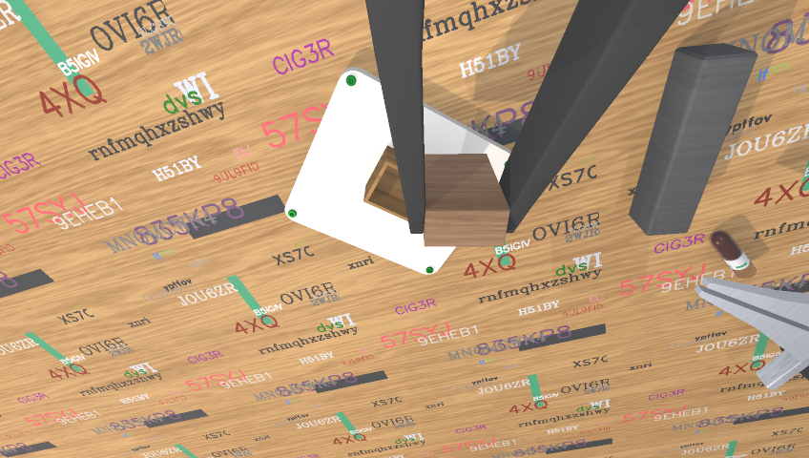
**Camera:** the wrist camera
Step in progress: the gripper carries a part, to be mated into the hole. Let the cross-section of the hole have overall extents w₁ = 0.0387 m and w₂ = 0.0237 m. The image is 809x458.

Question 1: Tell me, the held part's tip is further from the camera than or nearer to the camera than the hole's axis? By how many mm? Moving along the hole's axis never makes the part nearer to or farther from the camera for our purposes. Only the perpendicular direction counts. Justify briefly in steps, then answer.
Tip at (452, 169), hole at (410, 198)
Gap along the axis ≈ 2.5 mm
Pushed straight in, it lands at (451, 167)
Its miss has a component of 25.4 px nearer to the camera
Scale that way ≈ 1.69 px/mm
Offset = 25.4 / 1.69 = 15.0 mm
Answer: nearer, 15.0 mm
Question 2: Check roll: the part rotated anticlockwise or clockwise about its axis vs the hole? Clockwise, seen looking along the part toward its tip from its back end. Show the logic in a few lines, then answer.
Across its tip, its midline runs from (420, 169) to (484, 169)
Matched to the hole, that would run from (424, 155) to (478, 183)
So it's rolled about 28° anticlockwise
Answer: anticlockwise
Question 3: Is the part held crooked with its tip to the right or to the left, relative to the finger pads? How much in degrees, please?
0°
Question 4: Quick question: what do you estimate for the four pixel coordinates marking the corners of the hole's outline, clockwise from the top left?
(387, 165), (452, 196), (430, 228), (367, 200)
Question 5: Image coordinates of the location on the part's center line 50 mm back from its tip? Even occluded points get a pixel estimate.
(465, 225)
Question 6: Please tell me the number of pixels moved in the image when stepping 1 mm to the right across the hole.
1.9
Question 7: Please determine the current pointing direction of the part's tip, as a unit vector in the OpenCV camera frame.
[0.00, -0.58, 0.82]
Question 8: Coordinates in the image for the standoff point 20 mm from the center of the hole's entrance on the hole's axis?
(410, 219)
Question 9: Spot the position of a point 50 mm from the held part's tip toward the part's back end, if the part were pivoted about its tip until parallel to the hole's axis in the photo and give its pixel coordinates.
(465, 225)
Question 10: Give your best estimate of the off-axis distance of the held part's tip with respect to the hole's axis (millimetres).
28.0 mm
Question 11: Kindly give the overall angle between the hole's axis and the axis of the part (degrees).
0°
